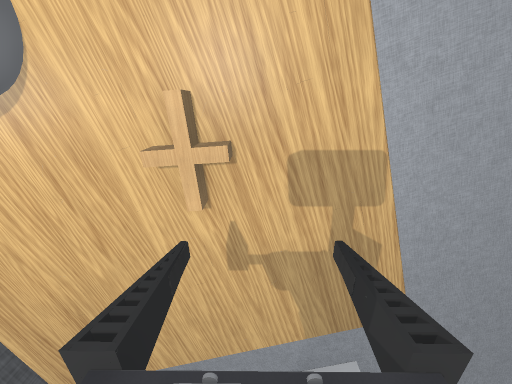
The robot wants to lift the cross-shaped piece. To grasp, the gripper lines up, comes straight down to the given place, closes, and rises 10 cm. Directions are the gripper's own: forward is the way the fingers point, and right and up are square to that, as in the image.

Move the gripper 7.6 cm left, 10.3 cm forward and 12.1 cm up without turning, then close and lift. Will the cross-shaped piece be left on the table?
Yes
